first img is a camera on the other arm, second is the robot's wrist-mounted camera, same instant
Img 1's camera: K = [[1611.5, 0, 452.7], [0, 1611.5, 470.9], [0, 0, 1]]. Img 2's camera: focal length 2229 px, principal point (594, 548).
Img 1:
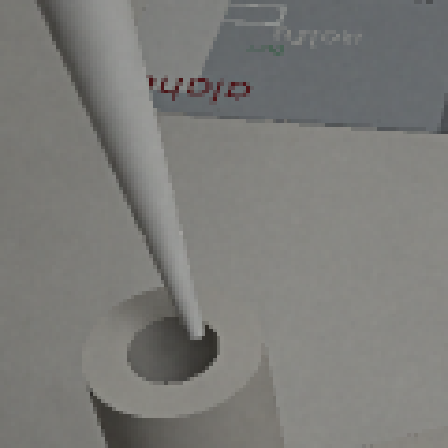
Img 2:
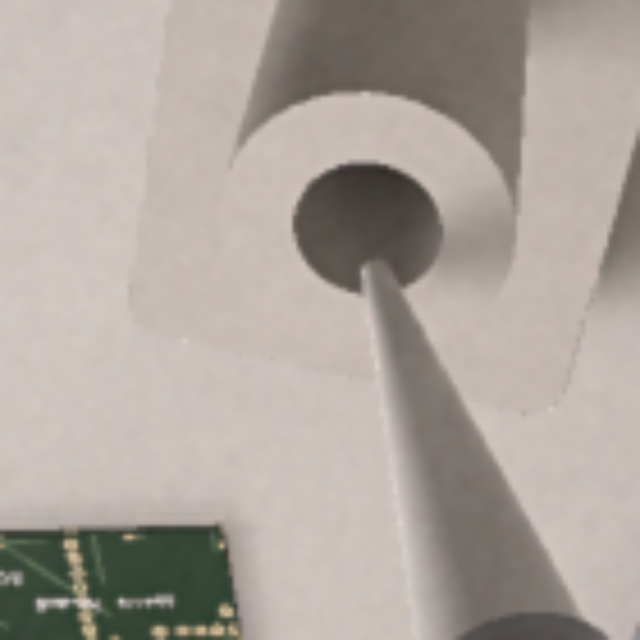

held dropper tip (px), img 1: (195, 334)
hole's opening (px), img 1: (173, 349)
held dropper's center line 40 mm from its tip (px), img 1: (93, 29)
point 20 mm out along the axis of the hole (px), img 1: (141, 226)
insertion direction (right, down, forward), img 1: [0.04, 0.63, 0.78]
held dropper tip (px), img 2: (375, 271)
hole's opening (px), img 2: (367, 229)
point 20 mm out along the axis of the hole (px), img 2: (343, 370)
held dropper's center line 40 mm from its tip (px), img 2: (478, 573)
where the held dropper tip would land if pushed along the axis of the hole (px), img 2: (376, 269)
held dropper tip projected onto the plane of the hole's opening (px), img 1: (196, 336)

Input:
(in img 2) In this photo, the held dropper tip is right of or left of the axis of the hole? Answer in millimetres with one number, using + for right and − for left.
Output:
1.1

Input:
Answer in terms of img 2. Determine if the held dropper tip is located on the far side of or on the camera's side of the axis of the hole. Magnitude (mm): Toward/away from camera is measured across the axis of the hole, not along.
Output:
far side, 3.2 mm

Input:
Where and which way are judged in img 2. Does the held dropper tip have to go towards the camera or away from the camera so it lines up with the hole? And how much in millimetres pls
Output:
towards, 3.2 mm

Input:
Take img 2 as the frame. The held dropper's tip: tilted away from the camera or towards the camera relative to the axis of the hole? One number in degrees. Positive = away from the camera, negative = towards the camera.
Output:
4

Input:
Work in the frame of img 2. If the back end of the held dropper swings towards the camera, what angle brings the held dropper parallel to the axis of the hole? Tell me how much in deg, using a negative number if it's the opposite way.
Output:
-4

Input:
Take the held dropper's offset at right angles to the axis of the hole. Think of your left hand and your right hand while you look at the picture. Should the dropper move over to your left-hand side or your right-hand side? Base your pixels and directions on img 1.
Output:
It should move over to the left-hand side.

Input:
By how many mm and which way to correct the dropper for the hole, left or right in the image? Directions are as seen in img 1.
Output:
3.1 mm left
